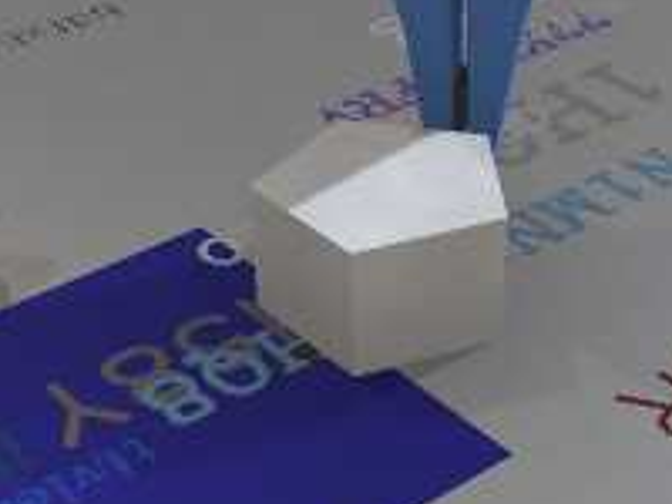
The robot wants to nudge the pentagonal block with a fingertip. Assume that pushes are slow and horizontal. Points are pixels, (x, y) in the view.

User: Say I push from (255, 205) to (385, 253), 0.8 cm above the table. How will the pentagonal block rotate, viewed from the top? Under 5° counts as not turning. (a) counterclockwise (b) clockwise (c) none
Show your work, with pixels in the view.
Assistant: In the view, it goes mostly right.
The center of mass is at (387, 240). Projected to the push's height, it's at (388, 273).
The push's line passes above the center of mass.
Pushing right, above the center of mass, turns it clockwise.
Answer: b
